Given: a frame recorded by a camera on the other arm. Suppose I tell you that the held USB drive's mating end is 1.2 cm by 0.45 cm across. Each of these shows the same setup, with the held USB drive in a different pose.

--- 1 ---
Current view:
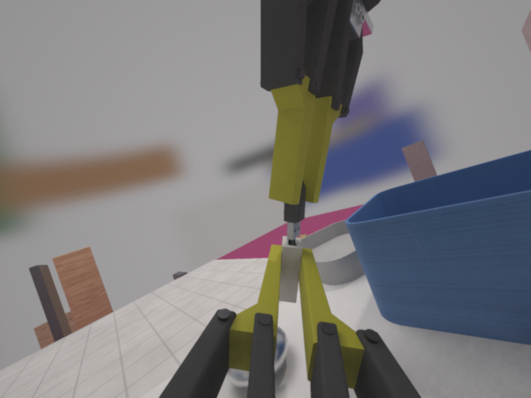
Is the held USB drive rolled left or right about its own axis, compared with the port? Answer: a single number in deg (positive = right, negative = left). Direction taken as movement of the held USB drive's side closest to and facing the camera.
-26

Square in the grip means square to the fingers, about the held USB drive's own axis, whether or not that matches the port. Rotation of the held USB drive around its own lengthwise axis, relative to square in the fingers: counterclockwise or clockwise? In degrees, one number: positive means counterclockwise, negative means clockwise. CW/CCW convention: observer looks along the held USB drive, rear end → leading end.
11

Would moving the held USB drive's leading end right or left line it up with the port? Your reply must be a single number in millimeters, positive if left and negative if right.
0.9
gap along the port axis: 2.9 mm

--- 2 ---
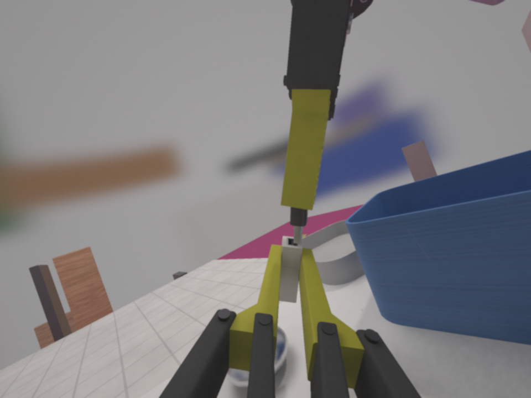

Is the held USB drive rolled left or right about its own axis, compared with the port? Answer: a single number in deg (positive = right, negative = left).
-11

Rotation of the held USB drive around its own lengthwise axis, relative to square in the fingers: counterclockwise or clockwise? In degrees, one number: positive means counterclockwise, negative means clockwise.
0

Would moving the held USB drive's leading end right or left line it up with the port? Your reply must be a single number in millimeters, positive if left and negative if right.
4.0
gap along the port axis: 1.0 mm

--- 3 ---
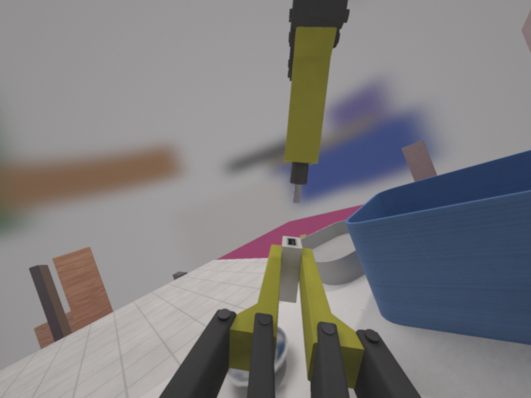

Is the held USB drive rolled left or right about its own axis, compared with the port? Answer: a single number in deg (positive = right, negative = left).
0

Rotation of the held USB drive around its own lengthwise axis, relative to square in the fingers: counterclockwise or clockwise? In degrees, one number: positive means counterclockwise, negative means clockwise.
0

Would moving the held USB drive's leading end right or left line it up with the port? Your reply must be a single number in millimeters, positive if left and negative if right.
0.0
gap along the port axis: 27.4 mm

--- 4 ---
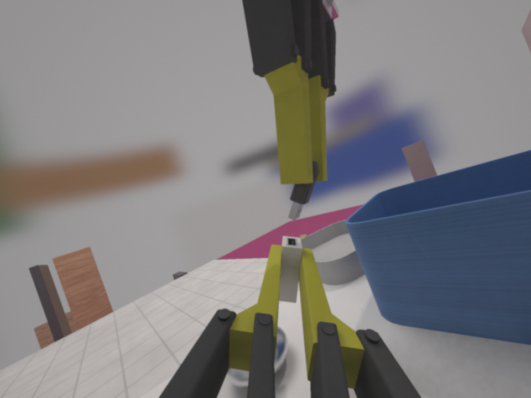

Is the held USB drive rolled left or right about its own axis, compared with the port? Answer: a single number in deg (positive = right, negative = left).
-21

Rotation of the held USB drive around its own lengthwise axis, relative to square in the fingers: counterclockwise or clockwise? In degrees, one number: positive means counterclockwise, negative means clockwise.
9

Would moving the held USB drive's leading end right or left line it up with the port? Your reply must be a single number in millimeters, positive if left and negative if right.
-0.4
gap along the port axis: 15.6 mm
